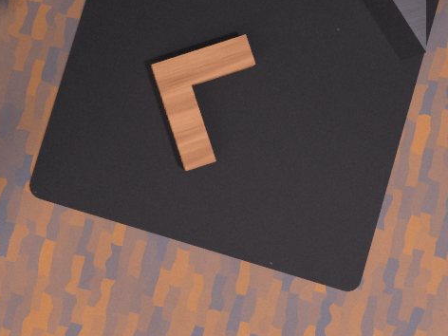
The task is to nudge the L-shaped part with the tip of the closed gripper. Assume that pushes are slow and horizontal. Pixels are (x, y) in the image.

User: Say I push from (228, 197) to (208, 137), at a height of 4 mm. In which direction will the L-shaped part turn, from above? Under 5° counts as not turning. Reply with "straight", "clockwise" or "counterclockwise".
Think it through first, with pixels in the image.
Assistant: In the image, it goes mostly up.
The center of mass is at (196, 93).
The push's line passes through the center of mass.
Pushing up, through the center of mass, slides it with almost no turn.
Answer: straight
